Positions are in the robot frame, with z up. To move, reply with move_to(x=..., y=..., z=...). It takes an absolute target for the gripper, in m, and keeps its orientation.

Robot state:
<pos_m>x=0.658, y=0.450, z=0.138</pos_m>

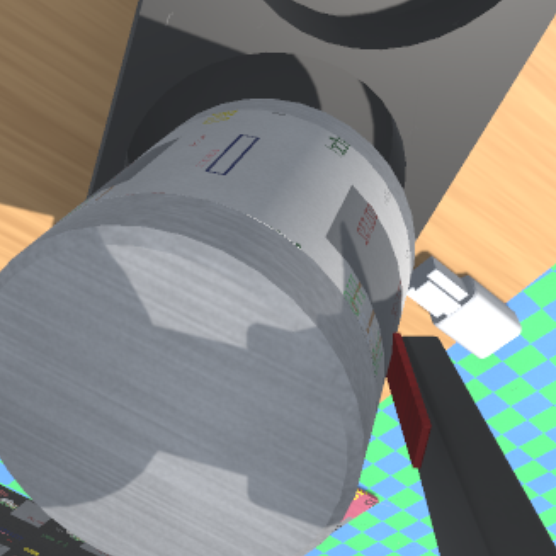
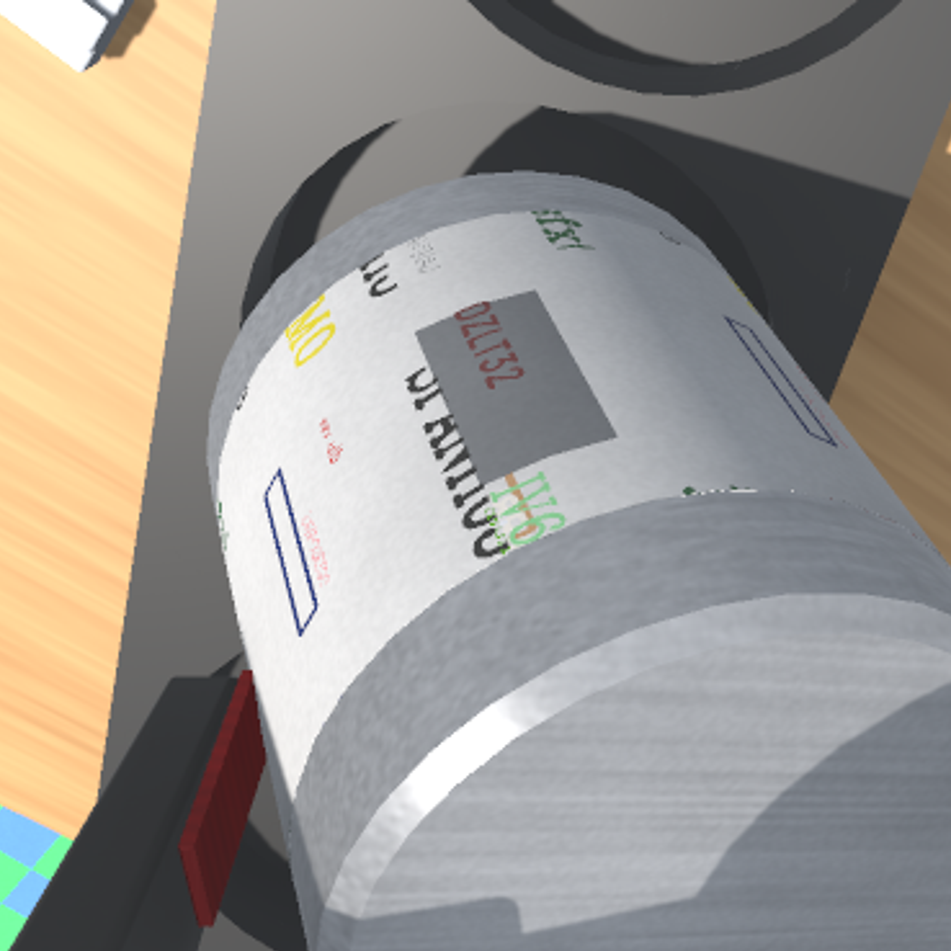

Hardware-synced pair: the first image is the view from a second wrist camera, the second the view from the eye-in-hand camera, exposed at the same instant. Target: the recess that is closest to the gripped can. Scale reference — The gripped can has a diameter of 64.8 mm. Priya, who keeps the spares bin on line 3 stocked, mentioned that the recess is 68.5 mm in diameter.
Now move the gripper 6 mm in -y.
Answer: move_to(x=0.658, y=0.444, z=0.138)
